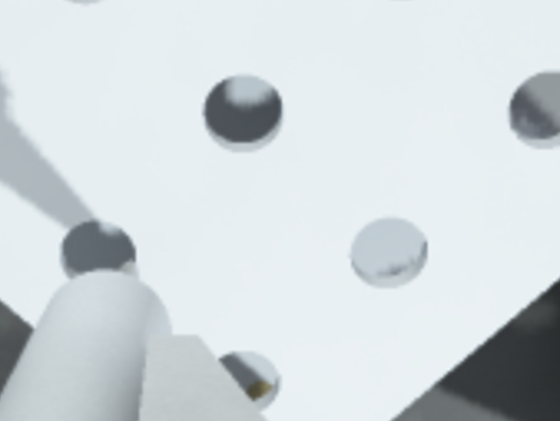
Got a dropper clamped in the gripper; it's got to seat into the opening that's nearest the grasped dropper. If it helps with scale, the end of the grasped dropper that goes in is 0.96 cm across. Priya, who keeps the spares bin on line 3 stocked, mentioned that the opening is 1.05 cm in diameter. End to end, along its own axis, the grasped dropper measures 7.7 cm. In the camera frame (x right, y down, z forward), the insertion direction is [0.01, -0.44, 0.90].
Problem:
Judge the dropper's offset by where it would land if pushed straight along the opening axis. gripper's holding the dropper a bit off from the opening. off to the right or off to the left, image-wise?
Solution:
to the right

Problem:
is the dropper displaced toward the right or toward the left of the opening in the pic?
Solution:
toward the right

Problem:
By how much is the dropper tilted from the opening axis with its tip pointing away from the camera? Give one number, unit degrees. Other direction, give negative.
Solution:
6

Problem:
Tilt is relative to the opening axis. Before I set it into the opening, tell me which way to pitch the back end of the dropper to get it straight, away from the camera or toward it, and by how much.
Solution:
Away from the camera by 6°
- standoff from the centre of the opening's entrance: 0.0003 m
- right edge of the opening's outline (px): (136, 262)
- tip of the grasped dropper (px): (130, 267)
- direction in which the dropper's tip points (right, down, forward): [0.06, -0.33, 0.94]
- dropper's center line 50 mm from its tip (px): (79, 407)
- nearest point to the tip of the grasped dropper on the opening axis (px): (97, 257)

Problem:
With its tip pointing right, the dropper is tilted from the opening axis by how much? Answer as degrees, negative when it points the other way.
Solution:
4

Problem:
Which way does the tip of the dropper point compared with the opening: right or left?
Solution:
Right
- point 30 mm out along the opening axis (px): (80, 356)
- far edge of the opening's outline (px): (93, 291)

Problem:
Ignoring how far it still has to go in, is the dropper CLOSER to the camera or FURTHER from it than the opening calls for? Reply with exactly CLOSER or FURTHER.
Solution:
FURTHER

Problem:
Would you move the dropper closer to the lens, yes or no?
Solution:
Yes
